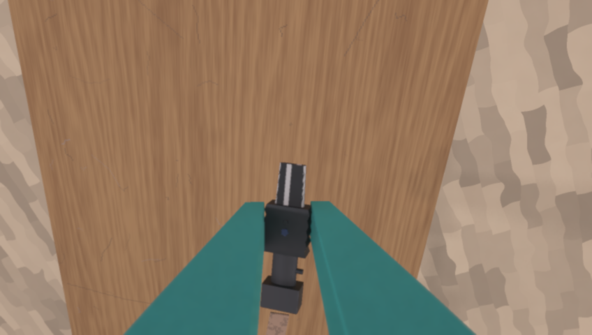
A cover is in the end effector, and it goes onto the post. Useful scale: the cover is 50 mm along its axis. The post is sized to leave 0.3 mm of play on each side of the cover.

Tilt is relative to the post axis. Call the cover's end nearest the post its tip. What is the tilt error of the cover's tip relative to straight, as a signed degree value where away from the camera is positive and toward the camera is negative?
-1.8°
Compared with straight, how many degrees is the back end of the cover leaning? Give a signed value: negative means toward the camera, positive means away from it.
+1.8°
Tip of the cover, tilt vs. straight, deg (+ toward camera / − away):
1.8°
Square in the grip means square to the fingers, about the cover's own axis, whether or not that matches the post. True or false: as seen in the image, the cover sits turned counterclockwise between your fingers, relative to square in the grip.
False
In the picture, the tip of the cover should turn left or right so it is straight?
left
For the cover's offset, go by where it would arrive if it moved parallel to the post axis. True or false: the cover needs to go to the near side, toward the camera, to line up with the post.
False
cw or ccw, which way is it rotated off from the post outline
cw
